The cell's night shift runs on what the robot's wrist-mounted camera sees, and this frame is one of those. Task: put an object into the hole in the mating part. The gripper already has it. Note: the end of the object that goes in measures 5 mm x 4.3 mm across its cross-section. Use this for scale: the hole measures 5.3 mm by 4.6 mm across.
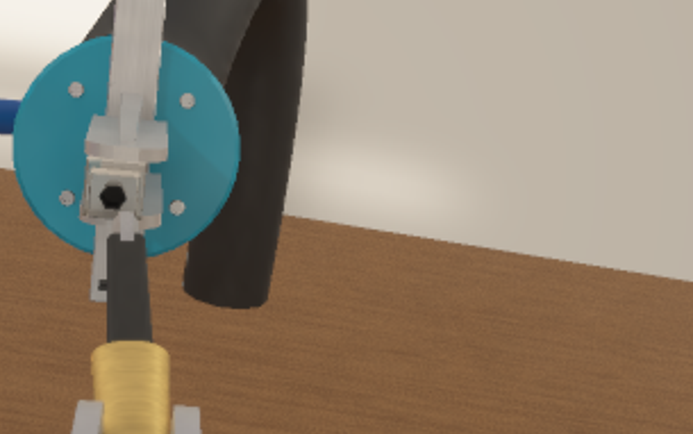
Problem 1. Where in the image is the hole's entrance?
x=112, y=197
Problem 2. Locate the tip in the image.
x=125, y=220
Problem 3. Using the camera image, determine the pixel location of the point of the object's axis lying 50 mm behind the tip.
x=131, y=389
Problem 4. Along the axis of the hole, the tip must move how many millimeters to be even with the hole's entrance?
Hard to tell from nearly end-on: roughly 0 to 15 mm. A look from the side would help.
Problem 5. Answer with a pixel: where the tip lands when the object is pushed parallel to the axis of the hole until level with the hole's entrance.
x=126, y=211
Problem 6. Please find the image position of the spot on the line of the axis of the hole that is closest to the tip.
x=111, y=206
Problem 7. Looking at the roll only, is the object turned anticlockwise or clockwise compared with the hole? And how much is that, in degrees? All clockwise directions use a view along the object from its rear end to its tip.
Anticlockwise, 2°
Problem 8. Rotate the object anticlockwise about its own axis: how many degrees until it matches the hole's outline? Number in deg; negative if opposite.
-2
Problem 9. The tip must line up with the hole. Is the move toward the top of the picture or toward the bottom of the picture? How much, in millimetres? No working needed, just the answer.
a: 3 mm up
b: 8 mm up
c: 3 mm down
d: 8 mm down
a
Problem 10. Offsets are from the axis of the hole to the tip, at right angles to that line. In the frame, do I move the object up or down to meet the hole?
up
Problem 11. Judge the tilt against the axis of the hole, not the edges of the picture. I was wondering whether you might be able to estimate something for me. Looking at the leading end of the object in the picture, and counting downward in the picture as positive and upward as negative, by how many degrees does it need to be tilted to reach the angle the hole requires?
+19°
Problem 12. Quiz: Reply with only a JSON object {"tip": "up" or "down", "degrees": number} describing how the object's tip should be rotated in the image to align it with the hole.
{"tip": "down", "degrees": 19}
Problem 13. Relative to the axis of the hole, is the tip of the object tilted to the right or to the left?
Left
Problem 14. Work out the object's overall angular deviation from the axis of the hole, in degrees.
19°
